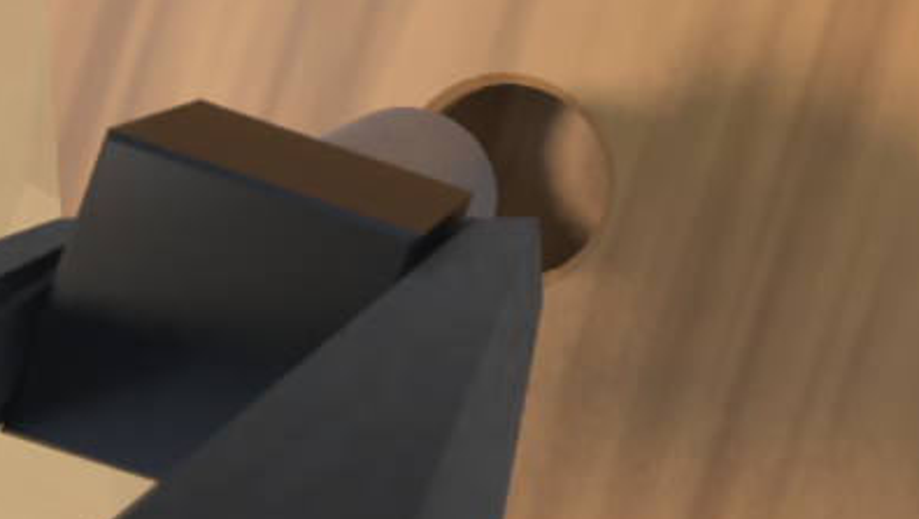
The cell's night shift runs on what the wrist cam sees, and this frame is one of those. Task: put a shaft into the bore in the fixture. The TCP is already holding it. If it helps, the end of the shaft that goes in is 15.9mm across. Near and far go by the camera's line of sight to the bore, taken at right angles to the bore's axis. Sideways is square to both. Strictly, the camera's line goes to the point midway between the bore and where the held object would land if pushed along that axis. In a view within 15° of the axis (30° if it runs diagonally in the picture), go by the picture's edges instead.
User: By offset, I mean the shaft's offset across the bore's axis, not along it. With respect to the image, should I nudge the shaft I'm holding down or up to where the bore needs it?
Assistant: down
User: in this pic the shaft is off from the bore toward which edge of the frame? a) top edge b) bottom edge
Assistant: a
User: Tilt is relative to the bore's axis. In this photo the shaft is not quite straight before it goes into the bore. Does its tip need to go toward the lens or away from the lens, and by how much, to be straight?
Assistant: Toward the lens, 4.4°
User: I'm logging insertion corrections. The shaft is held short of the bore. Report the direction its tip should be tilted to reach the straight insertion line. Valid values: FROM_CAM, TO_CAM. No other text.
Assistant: TO_CAM
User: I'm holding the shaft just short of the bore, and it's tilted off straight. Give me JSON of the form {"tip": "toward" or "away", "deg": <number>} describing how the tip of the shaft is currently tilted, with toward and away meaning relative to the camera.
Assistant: {"tip": "away", "deg": 4.4}
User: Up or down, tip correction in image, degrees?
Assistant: Down 4.7°
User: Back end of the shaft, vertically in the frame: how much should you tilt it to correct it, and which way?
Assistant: 4.7°, up
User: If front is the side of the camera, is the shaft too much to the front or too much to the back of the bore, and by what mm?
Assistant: Too much to the back, 4.2 mm.
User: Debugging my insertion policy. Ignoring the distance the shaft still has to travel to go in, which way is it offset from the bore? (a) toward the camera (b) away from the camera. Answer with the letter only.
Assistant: b
